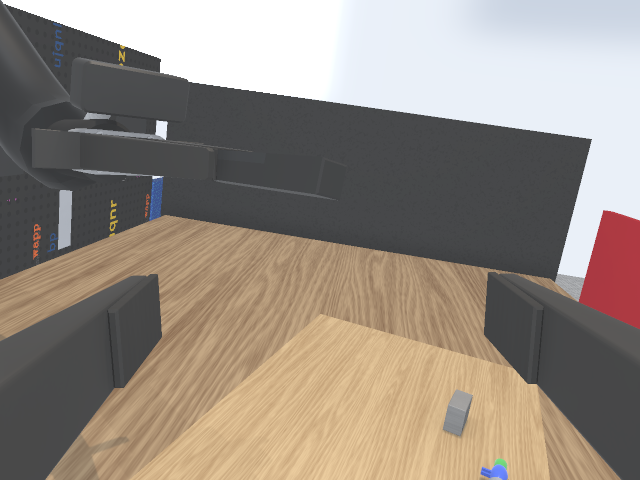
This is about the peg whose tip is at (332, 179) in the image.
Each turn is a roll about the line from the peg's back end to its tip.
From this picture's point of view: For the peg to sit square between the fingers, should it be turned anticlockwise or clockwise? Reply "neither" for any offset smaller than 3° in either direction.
anticlockwise
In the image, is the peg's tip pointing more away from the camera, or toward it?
toward
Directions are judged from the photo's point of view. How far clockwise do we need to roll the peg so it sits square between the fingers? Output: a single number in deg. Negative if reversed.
-10
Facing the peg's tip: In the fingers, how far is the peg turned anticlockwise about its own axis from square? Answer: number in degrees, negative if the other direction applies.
-10
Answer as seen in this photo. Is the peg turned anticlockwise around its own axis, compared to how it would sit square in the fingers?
no
